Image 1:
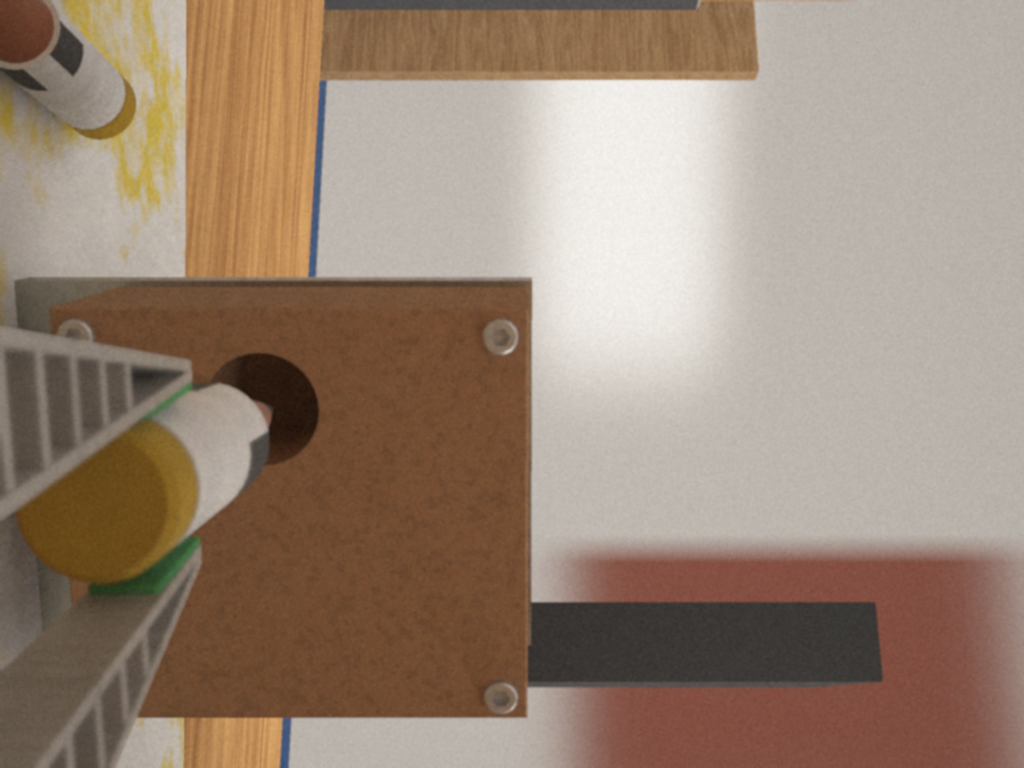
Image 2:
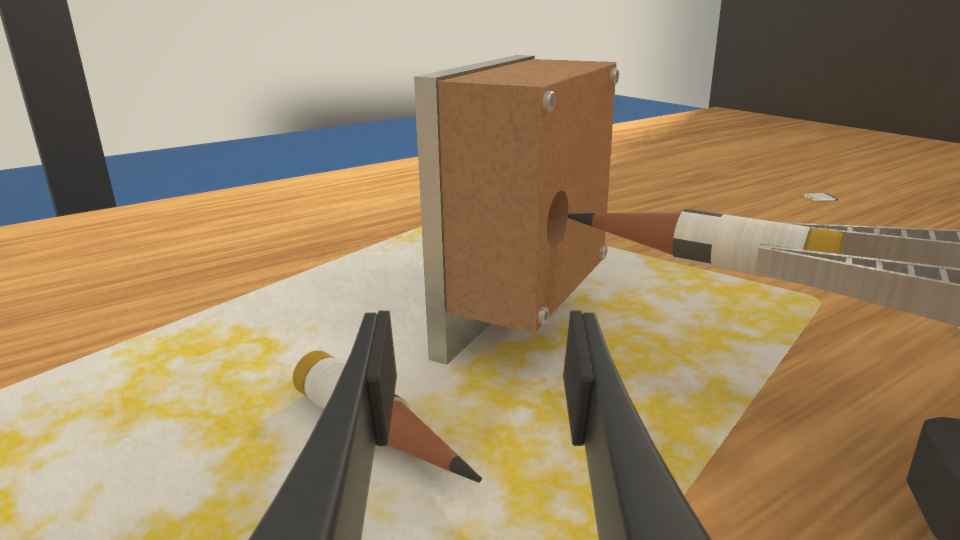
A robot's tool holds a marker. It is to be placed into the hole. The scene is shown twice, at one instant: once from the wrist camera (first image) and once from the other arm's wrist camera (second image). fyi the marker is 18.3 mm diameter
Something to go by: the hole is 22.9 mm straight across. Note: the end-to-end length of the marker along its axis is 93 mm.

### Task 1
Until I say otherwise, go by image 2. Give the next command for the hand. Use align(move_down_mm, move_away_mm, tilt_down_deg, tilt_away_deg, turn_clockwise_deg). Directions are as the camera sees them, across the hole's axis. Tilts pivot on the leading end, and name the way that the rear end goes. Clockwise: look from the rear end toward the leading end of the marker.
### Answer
align(2.0, 1.8, -1, 6, 0)
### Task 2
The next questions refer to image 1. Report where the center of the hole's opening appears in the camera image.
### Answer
(261, 409)
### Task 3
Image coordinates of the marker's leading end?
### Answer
(268, 409)
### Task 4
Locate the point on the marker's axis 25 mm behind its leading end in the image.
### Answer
(238, 426)
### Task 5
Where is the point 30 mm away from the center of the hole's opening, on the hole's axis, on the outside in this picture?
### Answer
(222, 446)
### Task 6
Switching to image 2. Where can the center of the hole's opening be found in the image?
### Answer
(558, 219)
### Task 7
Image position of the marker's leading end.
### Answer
(568, 215)
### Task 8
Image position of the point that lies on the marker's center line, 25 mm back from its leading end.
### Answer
(630, 226)
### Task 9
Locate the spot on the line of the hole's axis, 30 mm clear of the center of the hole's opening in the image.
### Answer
(633, 230)
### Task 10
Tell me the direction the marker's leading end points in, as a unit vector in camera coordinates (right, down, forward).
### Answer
[-0.83, -0.19, 0.52]
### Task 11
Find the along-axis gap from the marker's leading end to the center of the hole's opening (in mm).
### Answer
4.8
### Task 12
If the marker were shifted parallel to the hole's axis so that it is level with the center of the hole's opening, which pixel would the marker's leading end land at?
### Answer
(557, 214)
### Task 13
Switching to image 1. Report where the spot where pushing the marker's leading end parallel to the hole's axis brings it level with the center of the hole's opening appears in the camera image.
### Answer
(273, 404)
